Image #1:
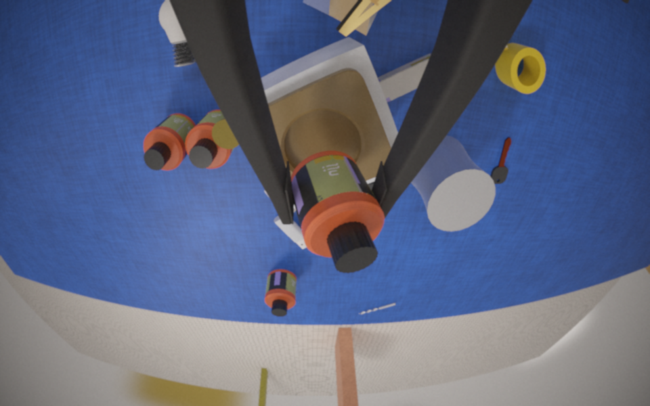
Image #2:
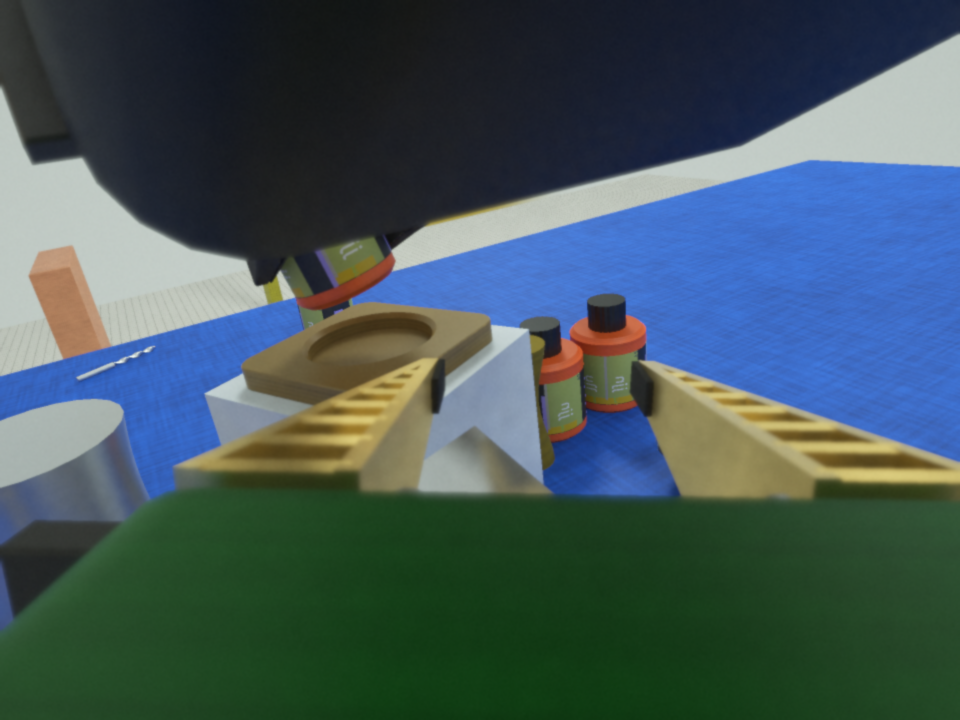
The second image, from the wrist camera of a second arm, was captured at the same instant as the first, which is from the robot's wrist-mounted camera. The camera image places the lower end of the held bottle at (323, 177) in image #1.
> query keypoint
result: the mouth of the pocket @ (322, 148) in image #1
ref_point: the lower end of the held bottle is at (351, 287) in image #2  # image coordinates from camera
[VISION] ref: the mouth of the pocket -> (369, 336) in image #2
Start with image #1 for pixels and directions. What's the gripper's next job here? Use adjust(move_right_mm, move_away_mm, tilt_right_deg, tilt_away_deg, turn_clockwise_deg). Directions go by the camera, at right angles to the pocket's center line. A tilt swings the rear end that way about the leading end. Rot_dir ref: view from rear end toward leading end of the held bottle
adjust(0.4, -8.1, -13, -9, 0)
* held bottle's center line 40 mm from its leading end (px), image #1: (350, 244)
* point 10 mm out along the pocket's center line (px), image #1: (323, 157)
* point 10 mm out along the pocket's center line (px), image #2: (363, 306)
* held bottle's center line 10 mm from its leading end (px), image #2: (336, 259)
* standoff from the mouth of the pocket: 14 mm
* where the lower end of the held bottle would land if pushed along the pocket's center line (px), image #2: (359, 329)
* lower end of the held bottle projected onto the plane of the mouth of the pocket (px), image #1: (322, 162)
